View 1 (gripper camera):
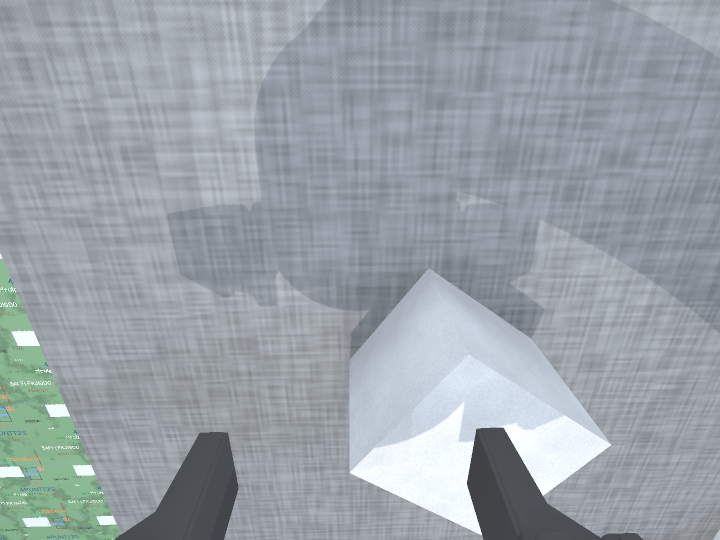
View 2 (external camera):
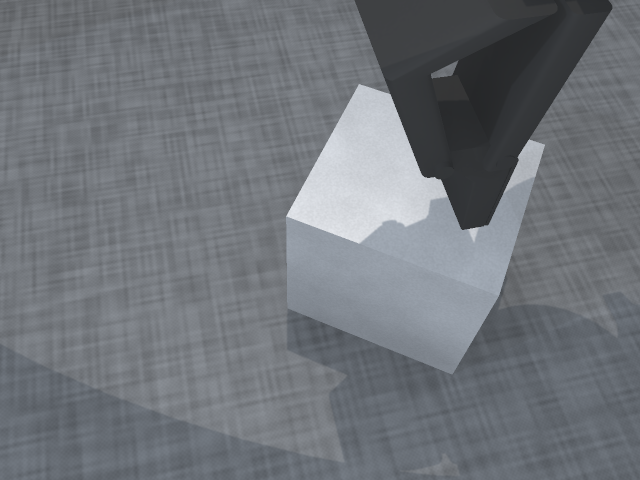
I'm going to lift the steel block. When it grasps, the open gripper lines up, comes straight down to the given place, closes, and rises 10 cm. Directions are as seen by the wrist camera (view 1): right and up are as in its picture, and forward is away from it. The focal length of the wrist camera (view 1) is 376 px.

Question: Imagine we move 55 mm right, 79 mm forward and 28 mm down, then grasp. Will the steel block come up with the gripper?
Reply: No.
